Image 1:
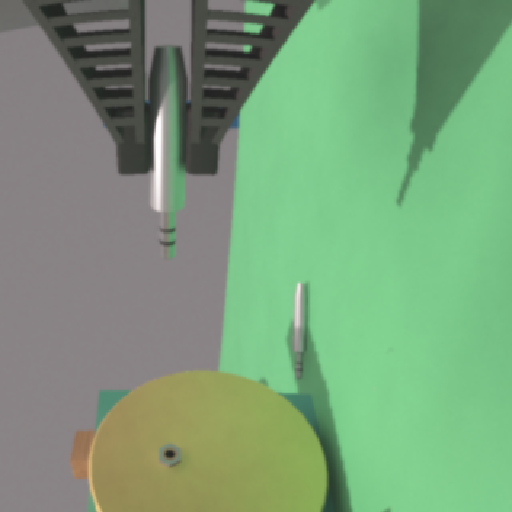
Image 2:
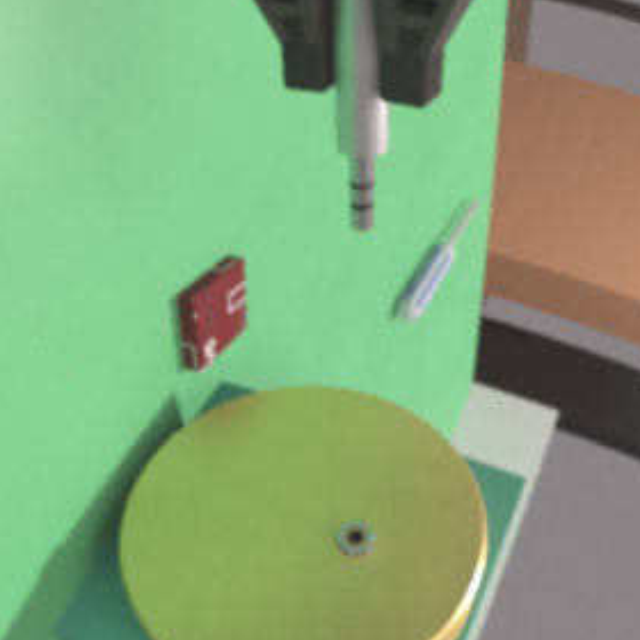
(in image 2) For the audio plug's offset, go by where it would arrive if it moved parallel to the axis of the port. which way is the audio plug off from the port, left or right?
right
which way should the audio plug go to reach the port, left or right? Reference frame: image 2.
left
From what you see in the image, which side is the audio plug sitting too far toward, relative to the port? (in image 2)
The right
